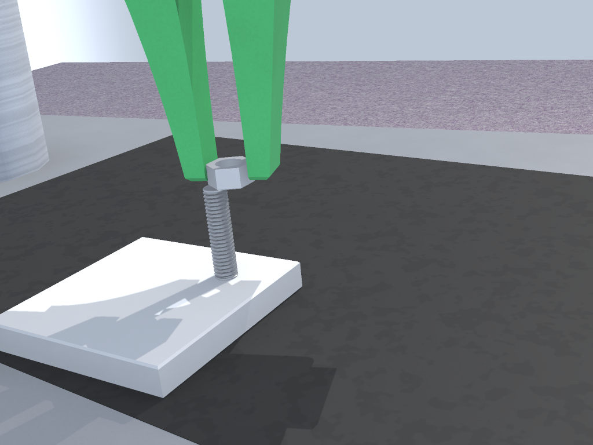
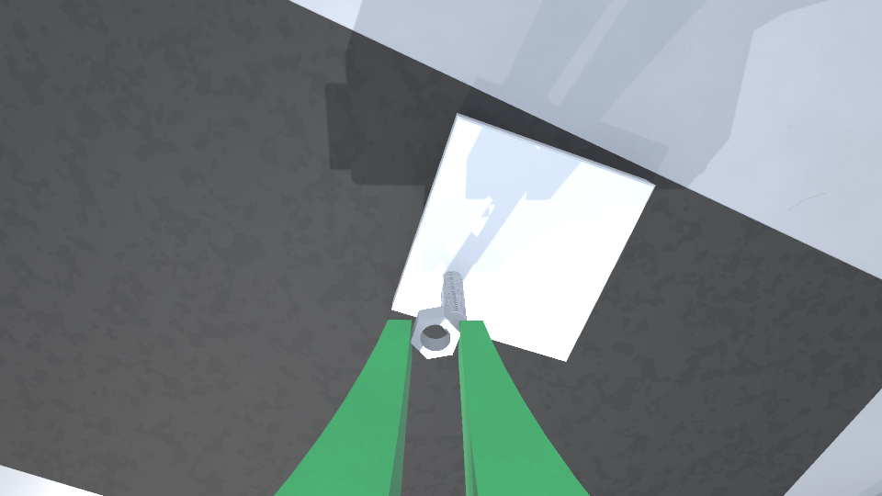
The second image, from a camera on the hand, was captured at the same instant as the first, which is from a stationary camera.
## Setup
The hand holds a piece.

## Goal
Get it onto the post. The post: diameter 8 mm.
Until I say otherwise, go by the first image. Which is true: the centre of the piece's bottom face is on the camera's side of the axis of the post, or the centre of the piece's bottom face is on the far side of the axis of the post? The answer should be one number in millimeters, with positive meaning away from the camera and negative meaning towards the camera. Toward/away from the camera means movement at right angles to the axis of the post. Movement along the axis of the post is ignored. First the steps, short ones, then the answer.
The first image: leading end at [231, 183], post at [214, 187]
The second image: leading end at [435, 326], post at [454, 323]
Let g be the gap along the axis, d the offset away from the first image's camera, and s the offset to the right in the first image
s ≈ 5.4 mm
In the first image it looks 0.5 mm out along the axis: 0.95 g + 0.3 d = 0.5
In the second image it looks 0.6 mm out along the axis: 0.5 g + 0.83 d + 0.24 s = 0.6
Solving: g = 1.0 mm, d = -1.4 mm
Final answer: -1.4

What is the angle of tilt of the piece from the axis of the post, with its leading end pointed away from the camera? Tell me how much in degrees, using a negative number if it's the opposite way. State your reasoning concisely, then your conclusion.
Leading end at [231, 183]
10 mm back along its center line: [227, 152]
If it were straight, that would be at [227, 152]
The difference has a component of 0.0 px away from the camera
At about 0.85 px/mm, that's 0.0 / 0.85 = 0.0 mm
Its back end leans asin(0.0 / 10) = 0° that way
Final answer: 0
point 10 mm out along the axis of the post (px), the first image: [210, 156]
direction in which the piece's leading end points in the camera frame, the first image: [0.09, 0.93, 0.35]
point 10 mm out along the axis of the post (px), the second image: [455, 340]
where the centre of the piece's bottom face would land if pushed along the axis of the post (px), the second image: [435, 324]
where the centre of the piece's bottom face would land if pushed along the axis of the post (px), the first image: [231, 186]
